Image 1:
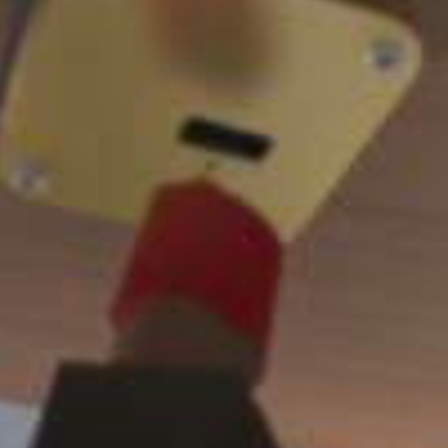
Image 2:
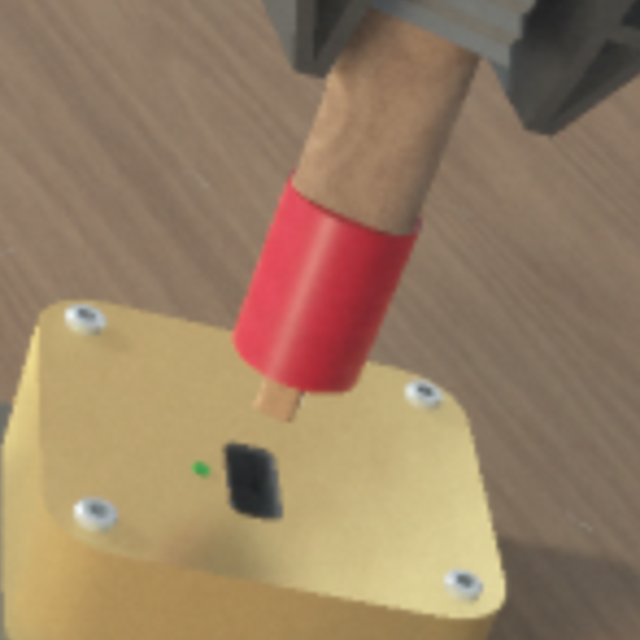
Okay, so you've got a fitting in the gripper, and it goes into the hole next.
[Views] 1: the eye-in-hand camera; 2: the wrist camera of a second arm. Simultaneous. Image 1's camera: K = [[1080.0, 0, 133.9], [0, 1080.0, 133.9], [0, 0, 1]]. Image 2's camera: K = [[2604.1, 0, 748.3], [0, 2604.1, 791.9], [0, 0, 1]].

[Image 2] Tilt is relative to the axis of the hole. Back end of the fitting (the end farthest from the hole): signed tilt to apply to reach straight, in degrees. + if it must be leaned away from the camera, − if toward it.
-12°

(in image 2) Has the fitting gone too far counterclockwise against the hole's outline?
No
